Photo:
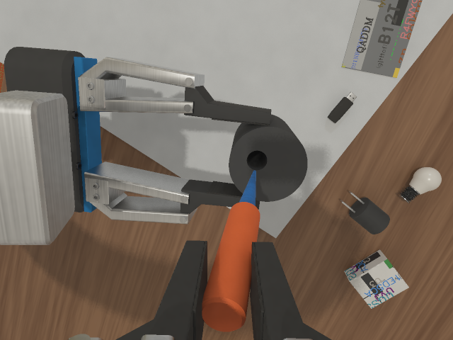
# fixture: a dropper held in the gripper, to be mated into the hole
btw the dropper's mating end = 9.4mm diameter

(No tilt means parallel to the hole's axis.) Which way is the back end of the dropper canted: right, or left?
It's canted left.
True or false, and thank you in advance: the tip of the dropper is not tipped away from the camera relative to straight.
True
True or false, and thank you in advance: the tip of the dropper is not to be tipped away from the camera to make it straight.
False
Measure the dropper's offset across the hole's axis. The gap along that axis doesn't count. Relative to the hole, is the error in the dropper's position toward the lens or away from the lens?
Away from the lens
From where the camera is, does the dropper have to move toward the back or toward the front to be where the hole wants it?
front
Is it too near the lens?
No
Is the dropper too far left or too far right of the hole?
left
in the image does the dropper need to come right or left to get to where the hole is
right
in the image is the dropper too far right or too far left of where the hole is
too far left
